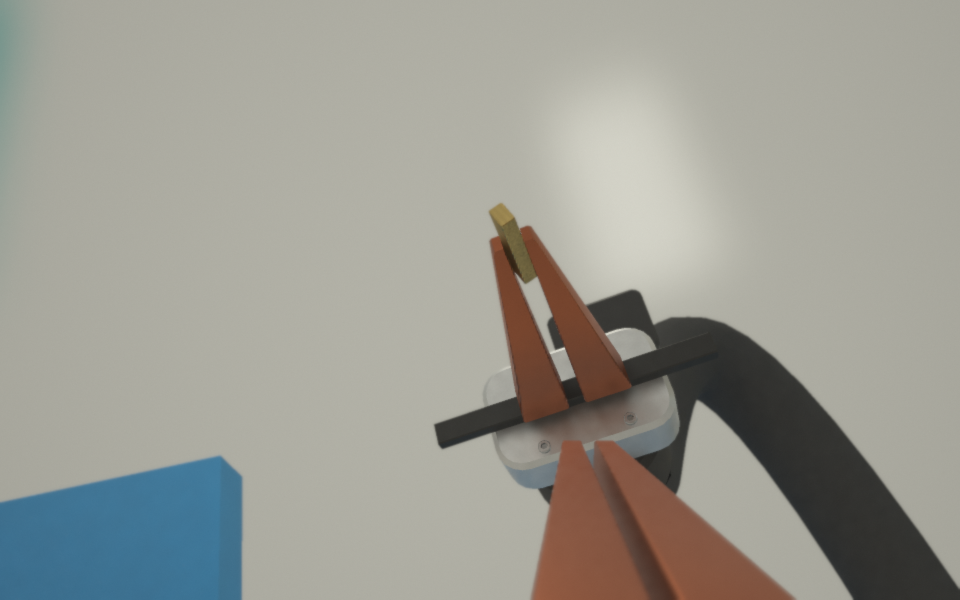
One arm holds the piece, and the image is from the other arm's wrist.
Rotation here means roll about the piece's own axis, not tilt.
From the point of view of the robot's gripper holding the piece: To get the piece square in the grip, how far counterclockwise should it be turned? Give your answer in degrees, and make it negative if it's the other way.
18

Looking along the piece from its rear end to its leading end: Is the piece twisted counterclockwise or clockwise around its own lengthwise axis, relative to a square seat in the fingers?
clockwise

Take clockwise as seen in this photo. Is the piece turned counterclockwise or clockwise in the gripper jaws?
counterclockwise

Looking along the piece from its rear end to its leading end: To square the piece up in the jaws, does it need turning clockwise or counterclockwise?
counterclockwise
